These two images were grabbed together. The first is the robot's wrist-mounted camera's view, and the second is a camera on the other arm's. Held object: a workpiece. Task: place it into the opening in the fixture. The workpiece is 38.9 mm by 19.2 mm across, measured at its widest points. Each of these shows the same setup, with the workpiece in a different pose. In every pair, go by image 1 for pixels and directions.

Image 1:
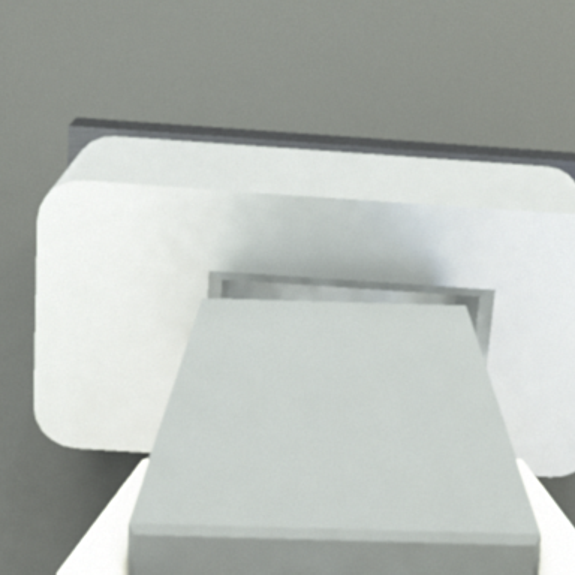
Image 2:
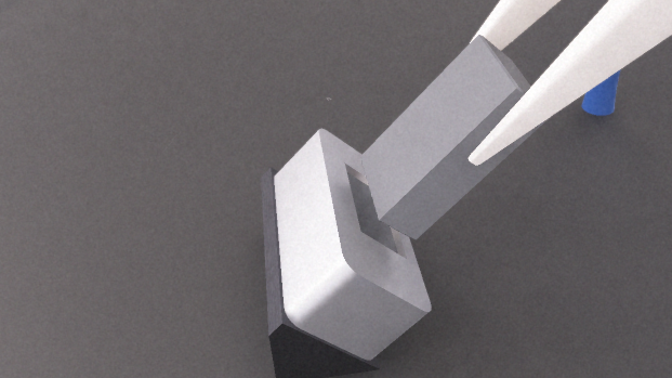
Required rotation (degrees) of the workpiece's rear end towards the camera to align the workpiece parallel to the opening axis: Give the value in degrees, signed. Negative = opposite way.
-2
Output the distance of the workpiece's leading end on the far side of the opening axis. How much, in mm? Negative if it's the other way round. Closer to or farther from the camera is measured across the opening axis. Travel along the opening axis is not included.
-2.4
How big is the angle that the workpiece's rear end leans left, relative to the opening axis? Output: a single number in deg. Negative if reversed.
+1
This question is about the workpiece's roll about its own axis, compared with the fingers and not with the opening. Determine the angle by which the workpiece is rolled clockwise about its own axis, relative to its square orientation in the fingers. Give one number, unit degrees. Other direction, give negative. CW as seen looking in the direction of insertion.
+2
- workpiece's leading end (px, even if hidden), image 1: x=332, y=361
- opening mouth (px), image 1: x=346, y=354

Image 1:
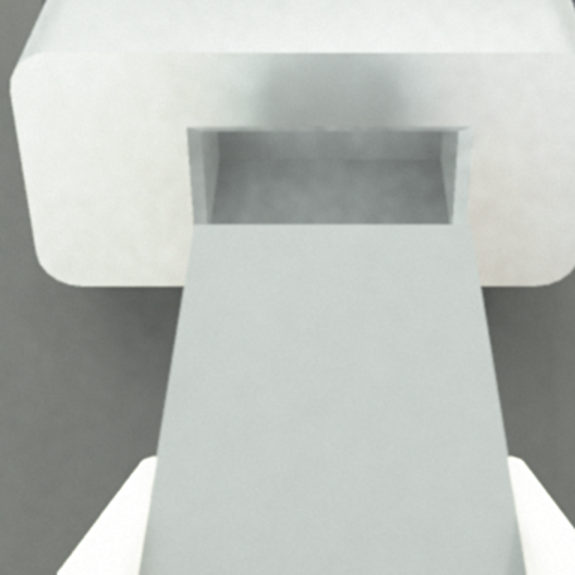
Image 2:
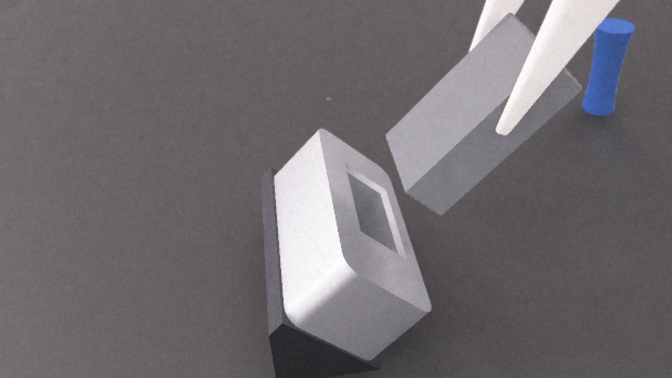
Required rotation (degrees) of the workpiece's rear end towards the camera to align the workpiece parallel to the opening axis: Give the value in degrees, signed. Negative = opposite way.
0
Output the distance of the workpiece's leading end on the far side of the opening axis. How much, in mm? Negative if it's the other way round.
+0.3
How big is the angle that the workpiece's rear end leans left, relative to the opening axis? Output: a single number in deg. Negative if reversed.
0
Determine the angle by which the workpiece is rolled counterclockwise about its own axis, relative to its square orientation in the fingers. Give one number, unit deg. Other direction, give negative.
0
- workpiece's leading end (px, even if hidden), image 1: x=332, y=275
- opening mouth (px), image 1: x=329, y=193

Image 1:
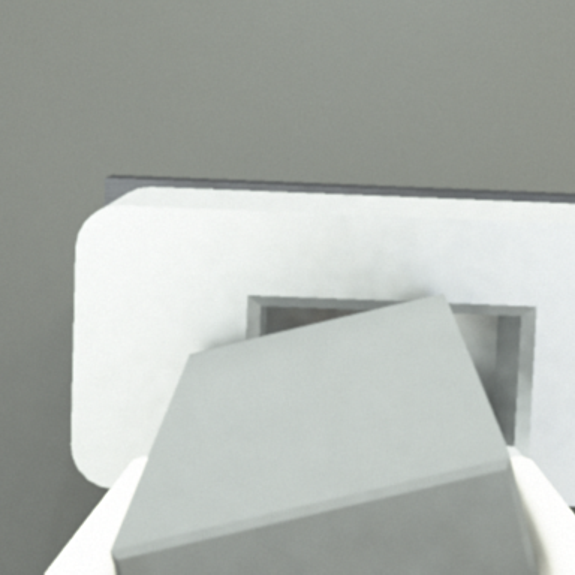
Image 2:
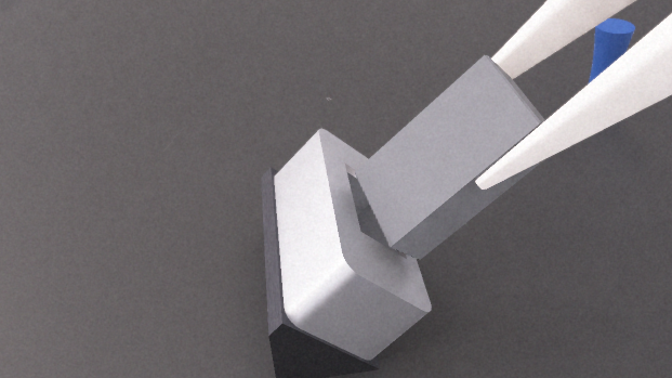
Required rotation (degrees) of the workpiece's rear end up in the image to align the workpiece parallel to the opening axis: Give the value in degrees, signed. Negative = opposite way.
+3
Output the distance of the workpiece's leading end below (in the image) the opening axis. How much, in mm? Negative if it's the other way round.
-0.6
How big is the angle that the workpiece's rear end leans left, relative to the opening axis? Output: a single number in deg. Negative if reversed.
0
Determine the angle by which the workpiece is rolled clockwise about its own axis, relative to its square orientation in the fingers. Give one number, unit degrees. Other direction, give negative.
-14
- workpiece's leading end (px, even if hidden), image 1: x=331, y=383
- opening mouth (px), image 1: x=388, y=379

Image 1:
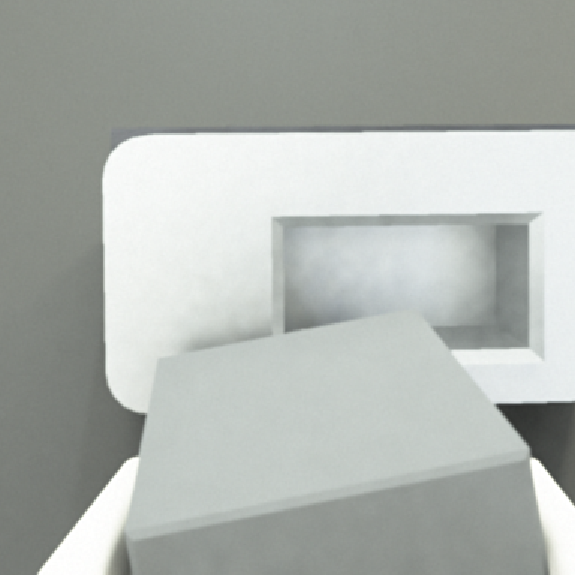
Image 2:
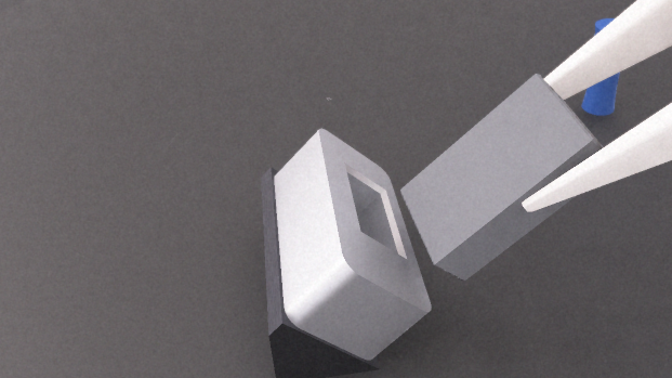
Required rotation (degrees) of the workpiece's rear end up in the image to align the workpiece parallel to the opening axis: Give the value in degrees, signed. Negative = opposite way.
+3
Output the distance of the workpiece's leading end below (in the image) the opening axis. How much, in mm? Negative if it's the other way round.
+13.7
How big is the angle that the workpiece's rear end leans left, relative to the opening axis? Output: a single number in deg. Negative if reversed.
0
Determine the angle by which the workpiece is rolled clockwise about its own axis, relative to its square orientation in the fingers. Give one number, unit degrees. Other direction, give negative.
-10
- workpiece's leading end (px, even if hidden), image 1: x=298, y=393
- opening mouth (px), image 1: x=409, y=290

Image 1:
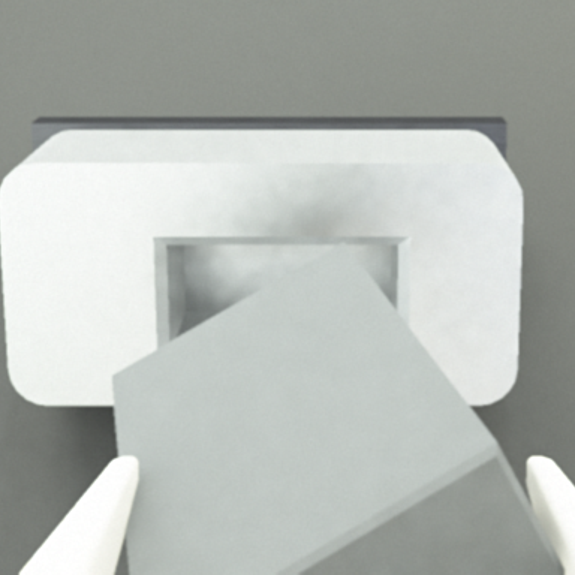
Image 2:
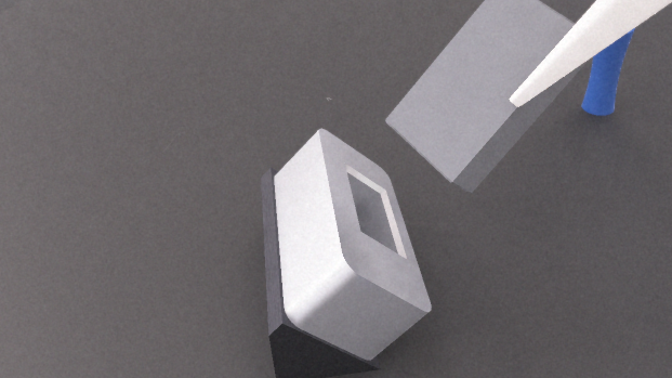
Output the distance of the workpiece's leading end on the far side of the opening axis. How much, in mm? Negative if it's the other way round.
-2.0
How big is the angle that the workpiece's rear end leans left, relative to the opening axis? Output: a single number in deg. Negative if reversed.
-12
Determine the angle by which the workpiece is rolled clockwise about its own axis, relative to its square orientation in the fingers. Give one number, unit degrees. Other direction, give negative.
-28
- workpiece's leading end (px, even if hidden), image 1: x=258, y=358
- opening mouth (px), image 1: x=282, y=304

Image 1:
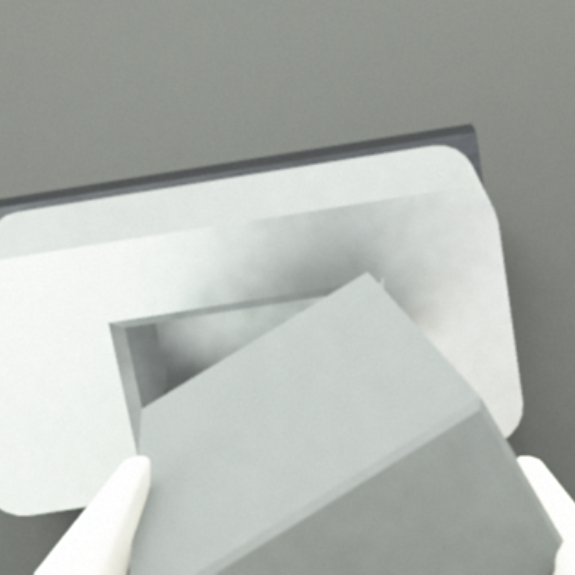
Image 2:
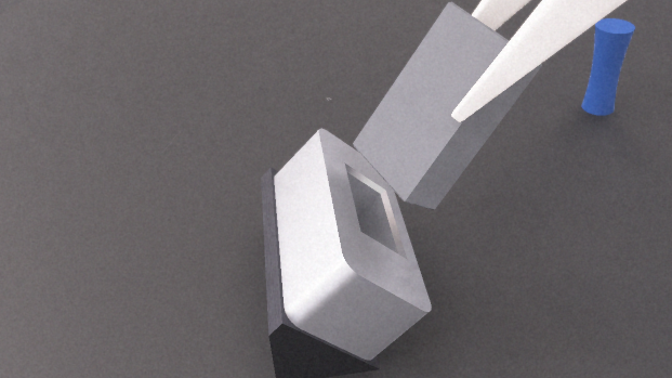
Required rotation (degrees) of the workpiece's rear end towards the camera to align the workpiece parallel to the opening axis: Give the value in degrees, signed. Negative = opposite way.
-9
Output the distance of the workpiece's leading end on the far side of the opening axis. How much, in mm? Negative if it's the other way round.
-3.1
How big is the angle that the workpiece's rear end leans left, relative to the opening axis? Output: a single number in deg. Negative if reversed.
-6
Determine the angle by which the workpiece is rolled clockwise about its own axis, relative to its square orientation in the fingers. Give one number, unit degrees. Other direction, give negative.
-30
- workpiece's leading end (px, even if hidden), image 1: x=287, y=392
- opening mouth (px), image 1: x=258, y=372
